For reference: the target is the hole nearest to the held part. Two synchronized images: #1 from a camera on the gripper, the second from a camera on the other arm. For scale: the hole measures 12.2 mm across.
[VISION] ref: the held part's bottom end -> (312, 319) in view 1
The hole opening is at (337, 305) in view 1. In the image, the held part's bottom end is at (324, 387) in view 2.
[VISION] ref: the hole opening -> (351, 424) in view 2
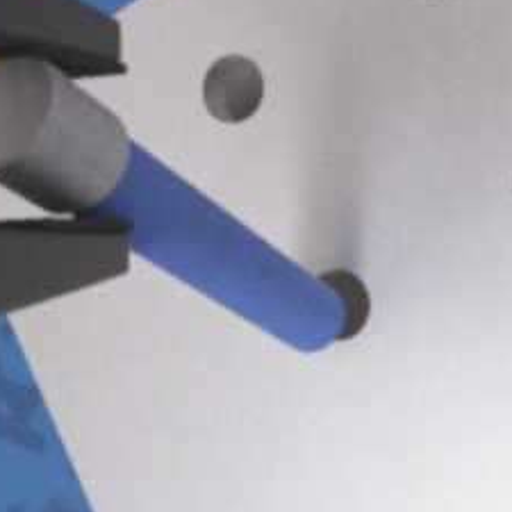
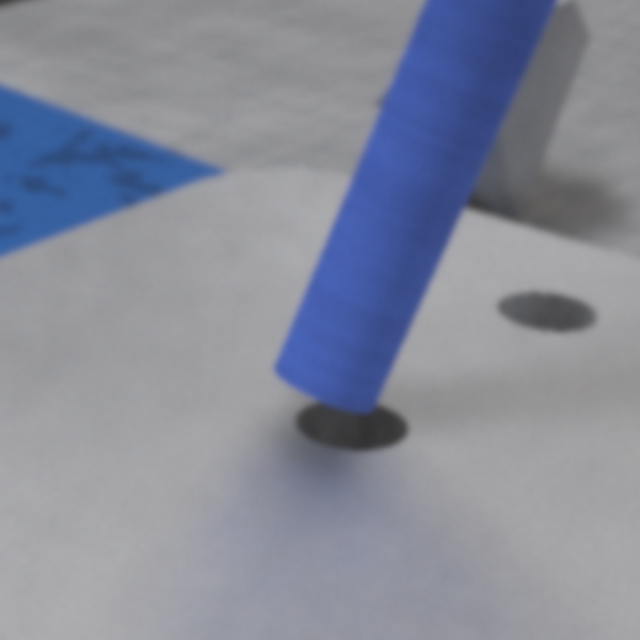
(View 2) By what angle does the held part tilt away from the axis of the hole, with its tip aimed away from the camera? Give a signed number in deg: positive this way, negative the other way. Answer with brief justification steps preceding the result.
If it were straight, the held part would be seen about 65° from end-on
It's seen about 76° from end-on
Its back end leans 76 - 65 = 11° away from the camera, so its tip points toward the camera
Final answer: -11
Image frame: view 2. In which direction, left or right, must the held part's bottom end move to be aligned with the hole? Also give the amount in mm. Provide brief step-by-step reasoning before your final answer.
Tip at (324, 387), hole at (351, 424)
Gap along the axis ≈ 3.4 mm
Pushed straight in, it lands at (320, 415)
Its miss has a component of 31.7 px left
Scale that way ≈ 9.31 px/mm
Offset = 31.7 / 9.31 = 3.4 mm
Final answer: 3.4 mm right
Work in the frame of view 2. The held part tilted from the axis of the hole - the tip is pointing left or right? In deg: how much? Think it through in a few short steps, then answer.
Tip at (324, 387)
30 mm back along its center line: (443, 111)
If it were straight, that would be at (356, 102)
The difference has a component of 87.7 px right
At about 10.3 px/mm, that's 87.7 / 10.3 = 8.5 mm
Its back end leans asin(8.5 / 30) = 16° that way, so its tip points left
Final answer: 16 deg left
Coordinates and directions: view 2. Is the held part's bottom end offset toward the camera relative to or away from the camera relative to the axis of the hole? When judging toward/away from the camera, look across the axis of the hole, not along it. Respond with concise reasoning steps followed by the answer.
View 2: tip at (324, 387), hole at (351, 424)
View 1: tip at (312, 319), hole at (337, 305)
Let g be the gap along the axis, d the offset away from view 2's camera, and s the offset to the right in view 2
s ≈ -3.4 mm
In view 2 it looks 3.6 mm out along the axis: 0.9 g + 0.44 d = 3.6
In view 1 it looks 2.1 mm across the axis (down is positive): -0.56 d - 0.83 s = 2.1
Solving: g = 3.4 mm, d = 1.3 mm
Final answer: Away
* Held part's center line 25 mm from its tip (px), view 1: (238, 269)
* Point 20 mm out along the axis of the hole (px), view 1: (279, 308)
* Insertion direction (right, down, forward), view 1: [0.28, 0.01, 0.96]
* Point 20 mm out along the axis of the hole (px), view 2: (374, 244)
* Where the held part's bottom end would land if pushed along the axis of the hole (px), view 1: (321, 318)
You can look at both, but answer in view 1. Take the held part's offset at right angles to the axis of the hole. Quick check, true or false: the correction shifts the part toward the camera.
True
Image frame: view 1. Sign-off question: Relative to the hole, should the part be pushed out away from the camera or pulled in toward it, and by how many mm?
In toward the camera, 3.0 mm
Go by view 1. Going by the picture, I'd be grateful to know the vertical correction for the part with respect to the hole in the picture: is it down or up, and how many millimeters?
Up, 2.1 mm
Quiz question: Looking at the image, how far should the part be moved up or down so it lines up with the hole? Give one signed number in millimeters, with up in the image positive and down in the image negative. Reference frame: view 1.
+2.1 mm
